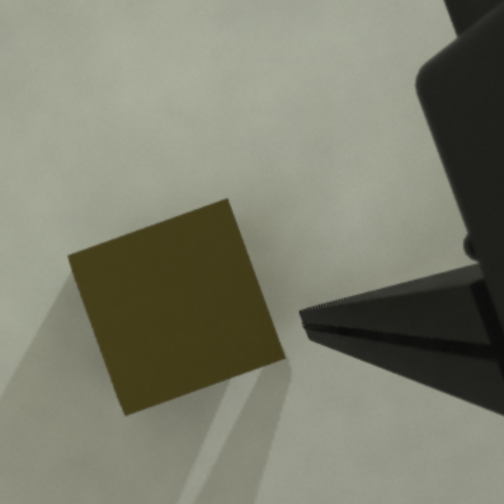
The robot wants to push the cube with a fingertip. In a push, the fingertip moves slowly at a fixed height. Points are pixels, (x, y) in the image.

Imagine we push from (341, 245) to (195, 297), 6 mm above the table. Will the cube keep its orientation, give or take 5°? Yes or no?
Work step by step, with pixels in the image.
In the image, it goes mostly left.
The center of mass is at (165, 309). Projected to the push's height, it's at (159, 310).
The push's line passes through the center of mass.
Pushing left, through the center of mass, slides it with almost no turn.
Answer: Yes
